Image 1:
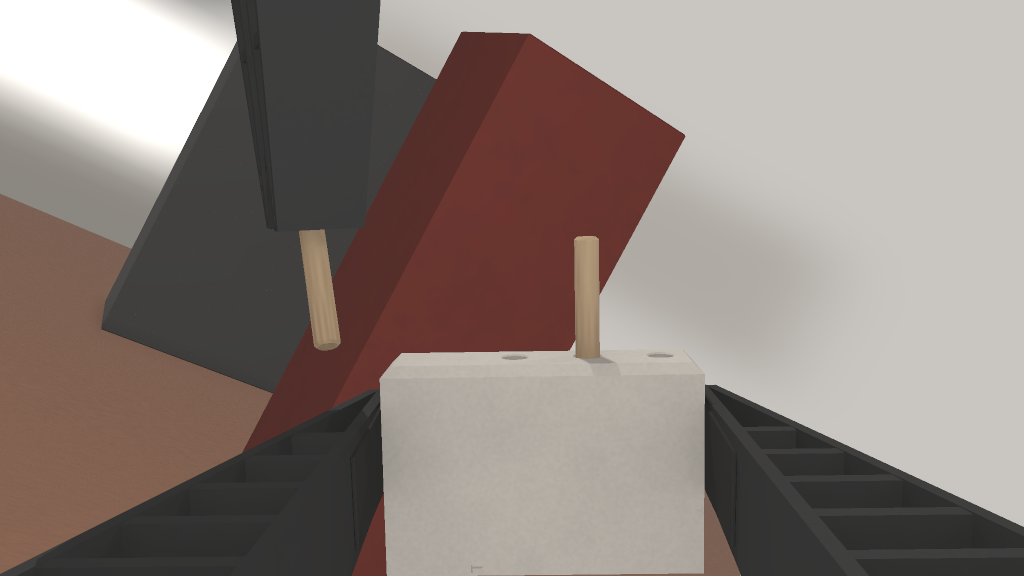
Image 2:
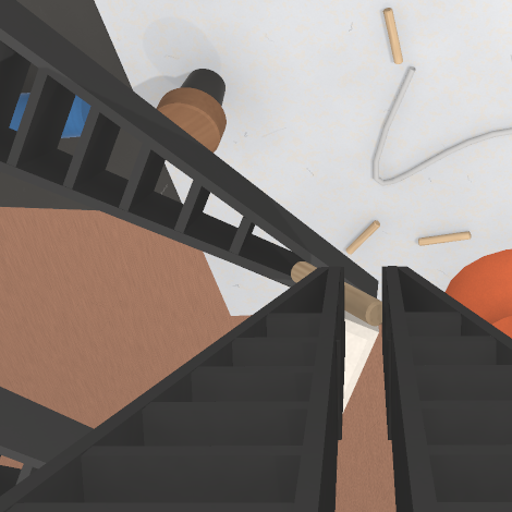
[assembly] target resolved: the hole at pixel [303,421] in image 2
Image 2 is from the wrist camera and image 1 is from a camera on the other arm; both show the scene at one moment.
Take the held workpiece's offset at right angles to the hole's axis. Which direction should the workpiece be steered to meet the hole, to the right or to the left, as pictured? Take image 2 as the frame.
It should be steered to the right.

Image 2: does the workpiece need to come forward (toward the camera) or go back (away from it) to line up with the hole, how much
back, 31.4 mm

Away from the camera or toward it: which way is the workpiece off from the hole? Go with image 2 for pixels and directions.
toward

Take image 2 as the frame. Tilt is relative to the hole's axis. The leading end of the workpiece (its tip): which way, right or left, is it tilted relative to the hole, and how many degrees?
Left, 30°

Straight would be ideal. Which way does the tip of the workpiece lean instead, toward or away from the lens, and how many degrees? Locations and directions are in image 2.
Away from the lens, 6°

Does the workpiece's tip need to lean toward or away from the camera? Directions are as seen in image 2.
It needs to lean toward the camera.
